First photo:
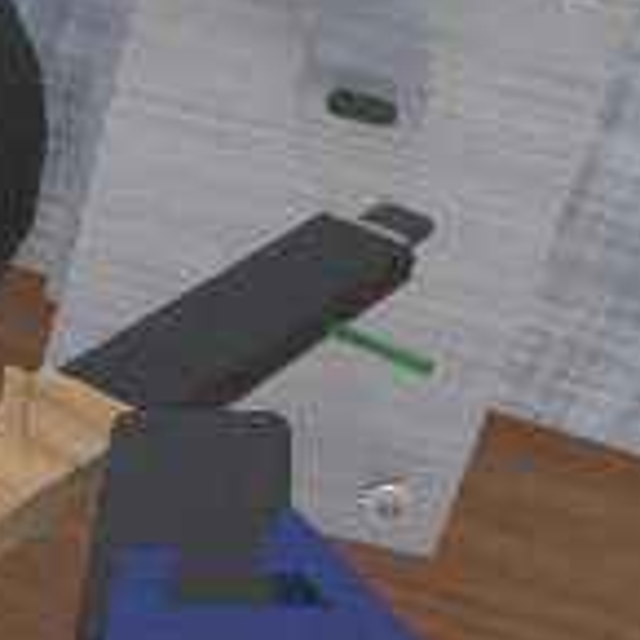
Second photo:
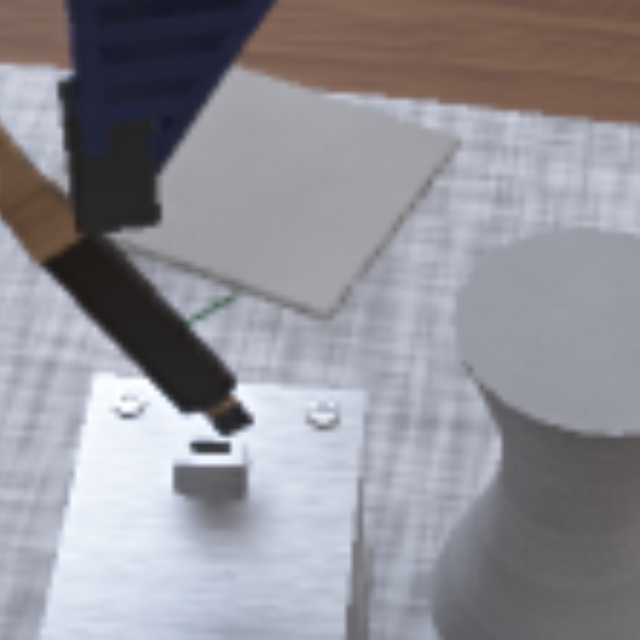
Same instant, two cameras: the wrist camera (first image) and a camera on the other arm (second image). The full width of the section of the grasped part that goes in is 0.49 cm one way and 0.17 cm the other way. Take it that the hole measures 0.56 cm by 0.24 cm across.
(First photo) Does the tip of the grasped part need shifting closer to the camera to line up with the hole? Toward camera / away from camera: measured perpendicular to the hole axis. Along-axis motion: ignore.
yes
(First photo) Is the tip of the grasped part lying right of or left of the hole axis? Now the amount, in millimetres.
3.0 mm right
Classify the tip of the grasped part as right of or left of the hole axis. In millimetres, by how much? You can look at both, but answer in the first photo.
3.0 mm right
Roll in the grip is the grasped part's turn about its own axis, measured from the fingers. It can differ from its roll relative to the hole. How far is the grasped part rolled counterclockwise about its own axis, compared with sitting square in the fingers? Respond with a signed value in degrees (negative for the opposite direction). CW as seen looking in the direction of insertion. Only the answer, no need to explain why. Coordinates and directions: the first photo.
-9
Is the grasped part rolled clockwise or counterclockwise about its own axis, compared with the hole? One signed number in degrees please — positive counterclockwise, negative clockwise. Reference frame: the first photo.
10
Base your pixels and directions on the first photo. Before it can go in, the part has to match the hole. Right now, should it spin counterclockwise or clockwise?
clockwise
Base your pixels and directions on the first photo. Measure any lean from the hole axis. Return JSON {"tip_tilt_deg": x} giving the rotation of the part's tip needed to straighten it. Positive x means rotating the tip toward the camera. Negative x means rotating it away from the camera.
{"tip_tilt_deg": 11}
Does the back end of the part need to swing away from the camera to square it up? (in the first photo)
Yes
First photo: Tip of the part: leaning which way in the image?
Right
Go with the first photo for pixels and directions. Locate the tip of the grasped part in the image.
(407, 218)
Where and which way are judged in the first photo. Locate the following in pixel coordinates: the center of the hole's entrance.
(362, 108)
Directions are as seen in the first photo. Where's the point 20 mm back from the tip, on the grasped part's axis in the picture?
(252, 318)
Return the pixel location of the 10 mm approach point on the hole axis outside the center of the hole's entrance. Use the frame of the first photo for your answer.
(363, 175)
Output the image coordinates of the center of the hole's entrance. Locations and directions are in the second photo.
(210, 447)
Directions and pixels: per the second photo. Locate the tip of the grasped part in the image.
(238, 427)
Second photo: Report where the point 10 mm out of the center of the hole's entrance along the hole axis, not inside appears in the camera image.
(206, 393)
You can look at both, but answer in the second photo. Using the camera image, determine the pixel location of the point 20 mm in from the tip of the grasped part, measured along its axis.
(144, 325)
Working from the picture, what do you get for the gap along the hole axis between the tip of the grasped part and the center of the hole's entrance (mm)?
8.0
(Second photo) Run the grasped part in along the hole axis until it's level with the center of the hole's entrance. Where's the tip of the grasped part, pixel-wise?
(240, 470)
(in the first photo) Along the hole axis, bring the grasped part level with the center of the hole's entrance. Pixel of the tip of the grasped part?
(404, 163)
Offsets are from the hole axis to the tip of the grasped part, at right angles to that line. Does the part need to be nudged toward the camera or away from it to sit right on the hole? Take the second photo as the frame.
Away from it
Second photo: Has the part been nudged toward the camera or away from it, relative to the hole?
Toward it
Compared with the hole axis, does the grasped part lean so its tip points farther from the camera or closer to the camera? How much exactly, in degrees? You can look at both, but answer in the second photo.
6 degrees closer
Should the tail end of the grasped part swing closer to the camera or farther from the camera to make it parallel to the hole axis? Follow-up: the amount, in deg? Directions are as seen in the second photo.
6 degrees closer
